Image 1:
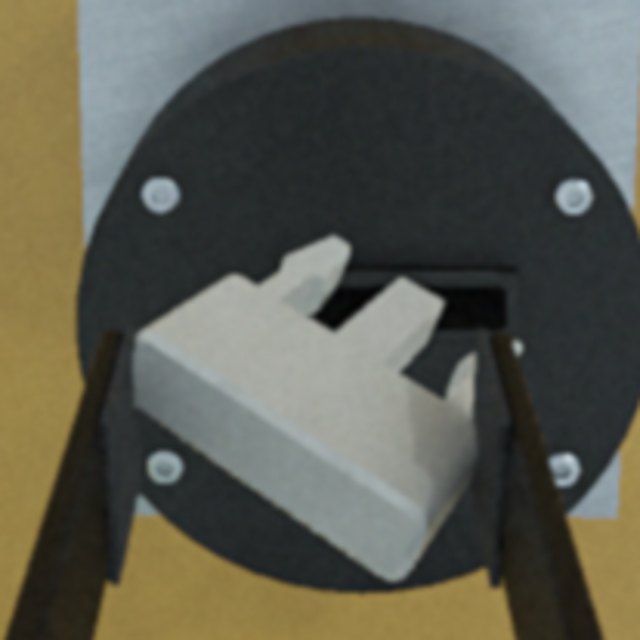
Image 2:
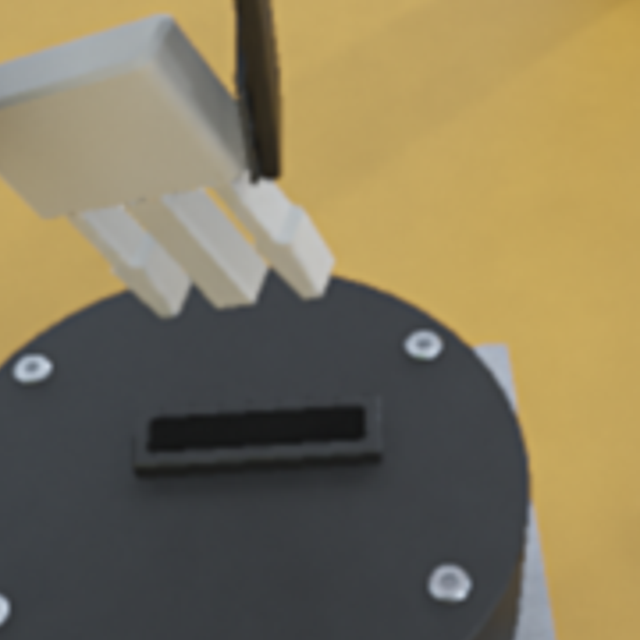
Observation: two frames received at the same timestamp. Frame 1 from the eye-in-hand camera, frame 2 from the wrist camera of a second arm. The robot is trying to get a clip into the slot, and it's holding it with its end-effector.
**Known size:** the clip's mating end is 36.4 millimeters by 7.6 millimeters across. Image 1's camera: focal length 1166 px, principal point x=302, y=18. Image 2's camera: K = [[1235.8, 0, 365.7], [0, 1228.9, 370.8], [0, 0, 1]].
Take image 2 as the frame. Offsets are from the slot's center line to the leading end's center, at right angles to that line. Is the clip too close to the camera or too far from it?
Too far
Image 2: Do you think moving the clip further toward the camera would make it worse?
No
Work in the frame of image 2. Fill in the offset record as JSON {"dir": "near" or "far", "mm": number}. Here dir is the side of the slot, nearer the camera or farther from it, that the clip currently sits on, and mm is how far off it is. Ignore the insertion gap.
{"dir": "far", "mm": 9.7}
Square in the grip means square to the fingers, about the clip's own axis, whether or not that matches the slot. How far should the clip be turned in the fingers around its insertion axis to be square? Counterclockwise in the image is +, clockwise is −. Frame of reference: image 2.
21°
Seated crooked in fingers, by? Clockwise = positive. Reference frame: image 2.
+21°
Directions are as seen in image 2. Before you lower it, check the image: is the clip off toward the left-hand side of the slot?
No
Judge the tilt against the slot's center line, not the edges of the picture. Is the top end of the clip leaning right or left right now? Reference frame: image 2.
Left
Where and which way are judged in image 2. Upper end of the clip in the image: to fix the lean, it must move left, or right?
right
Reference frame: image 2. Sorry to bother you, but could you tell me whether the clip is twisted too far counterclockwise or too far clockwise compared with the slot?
Clockwise
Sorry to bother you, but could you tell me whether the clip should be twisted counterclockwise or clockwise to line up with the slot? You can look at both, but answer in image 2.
Counterclockwise
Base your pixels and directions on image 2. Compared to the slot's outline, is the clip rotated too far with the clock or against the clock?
with
